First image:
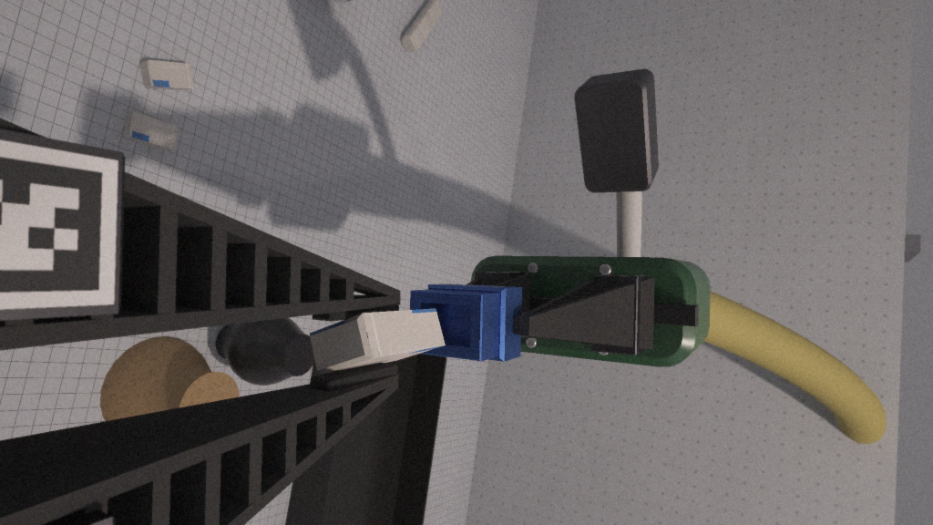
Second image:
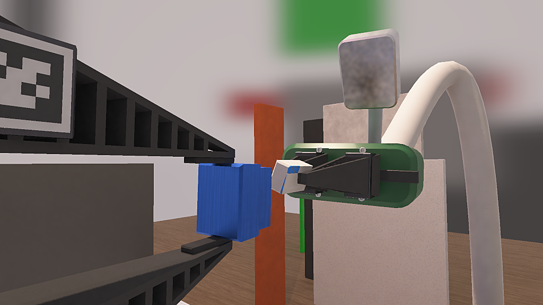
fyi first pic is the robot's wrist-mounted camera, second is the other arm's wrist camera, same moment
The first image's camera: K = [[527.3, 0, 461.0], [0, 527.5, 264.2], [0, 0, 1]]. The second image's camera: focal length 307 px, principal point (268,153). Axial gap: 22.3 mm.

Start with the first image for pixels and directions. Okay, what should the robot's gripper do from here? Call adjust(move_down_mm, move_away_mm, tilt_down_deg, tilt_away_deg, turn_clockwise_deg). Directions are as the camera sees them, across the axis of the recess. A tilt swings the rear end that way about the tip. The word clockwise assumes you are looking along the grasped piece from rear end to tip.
adjust(-1.6, 6.6, 1, 0, 20)
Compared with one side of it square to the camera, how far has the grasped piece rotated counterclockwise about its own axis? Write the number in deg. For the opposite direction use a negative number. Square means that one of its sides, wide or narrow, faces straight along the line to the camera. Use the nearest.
9
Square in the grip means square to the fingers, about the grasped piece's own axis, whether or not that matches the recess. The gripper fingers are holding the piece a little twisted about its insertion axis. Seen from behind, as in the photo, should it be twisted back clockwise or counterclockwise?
Clockwise
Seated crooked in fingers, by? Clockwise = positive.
-20°
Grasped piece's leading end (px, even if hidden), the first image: (417,334)
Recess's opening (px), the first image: (443,324)
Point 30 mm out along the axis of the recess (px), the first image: (374,334)
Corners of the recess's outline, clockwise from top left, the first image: (418,302), (471,305), (470,347), (417,341)
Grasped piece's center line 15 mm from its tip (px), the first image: (377,340)
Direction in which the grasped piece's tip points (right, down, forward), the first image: [0.51, 0.04, 0.86]
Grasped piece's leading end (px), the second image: (278,177)
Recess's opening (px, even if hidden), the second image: (253,194)
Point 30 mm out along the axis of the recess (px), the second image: (285,189)
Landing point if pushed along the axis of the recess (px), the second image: (253,179)
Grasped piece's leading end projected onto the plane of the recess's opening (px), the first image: (464,327)
